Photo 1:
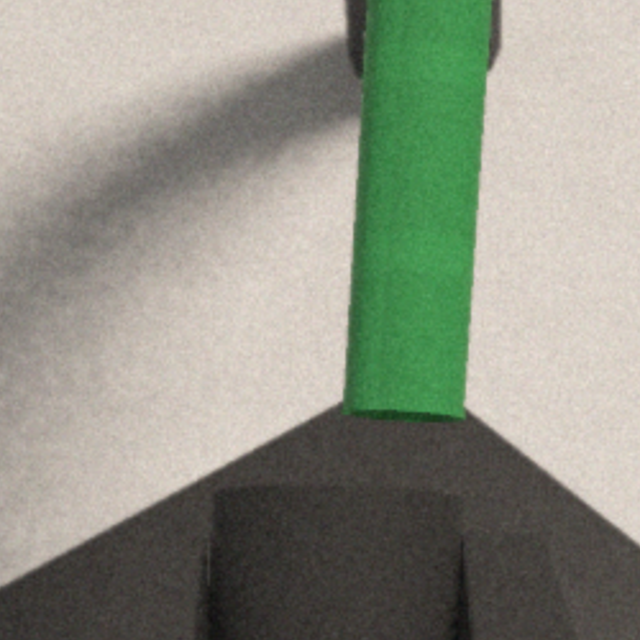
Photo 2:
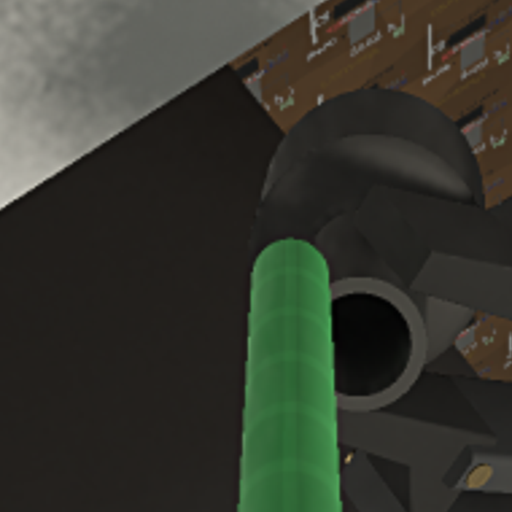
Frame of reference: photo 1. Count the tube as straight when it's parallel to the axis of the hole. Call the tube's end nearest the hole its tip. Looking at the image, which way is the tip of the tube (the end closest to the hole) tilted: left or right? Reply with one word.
left

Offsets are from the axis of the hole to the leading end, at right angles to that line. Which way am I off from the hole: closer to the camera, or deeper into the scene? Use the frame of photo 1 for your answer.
Deeper into the scene.

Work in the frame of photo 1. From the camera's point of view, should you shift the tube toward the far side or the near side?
The near side

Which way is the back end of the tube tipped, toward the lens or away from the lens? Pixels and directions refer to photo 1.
Toward the lens

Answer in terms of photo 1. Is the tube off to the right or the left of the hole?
It's off to the right.
